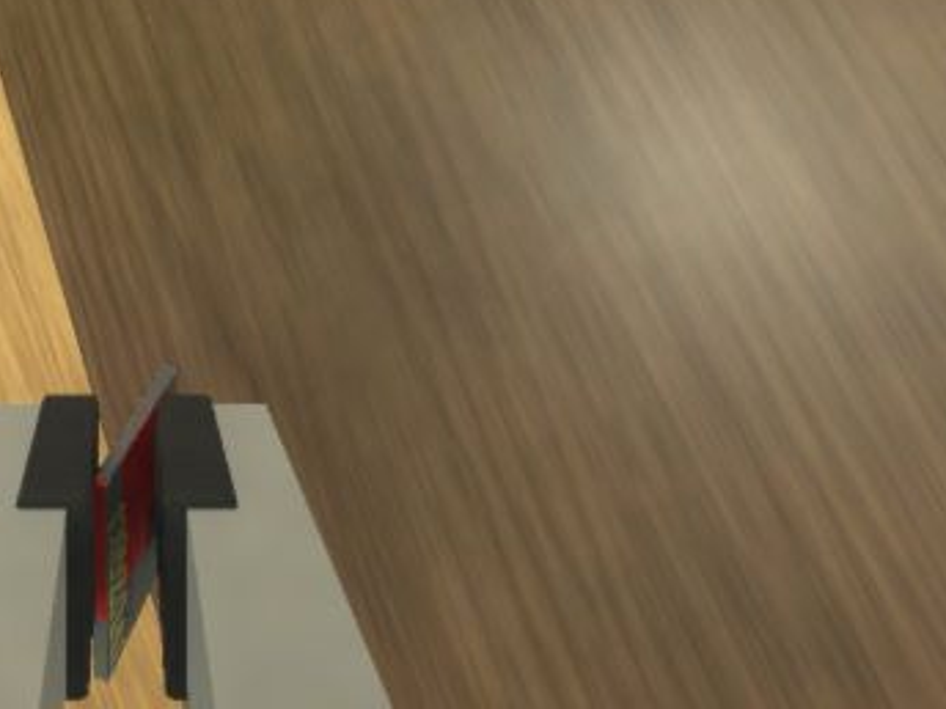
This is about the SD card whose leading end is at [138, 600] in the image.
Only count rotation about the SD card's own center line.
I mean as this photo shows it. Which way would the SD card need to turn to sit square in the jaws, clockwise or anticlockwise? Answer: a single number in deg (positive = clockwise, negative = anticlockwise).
-25
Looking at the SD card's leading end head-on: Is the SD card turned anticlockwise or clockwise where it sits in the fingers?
Anticlockwise
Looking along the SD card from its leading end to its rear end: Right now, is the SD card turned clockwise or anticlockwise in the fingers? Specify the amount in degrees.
25° anticlockwise
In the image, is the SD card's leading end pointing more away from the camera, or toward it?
Away
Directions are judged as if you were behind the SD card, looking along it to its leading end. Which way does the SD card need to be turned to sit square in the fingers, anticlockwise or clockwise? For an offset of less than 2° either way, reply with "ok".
Anticlockwise
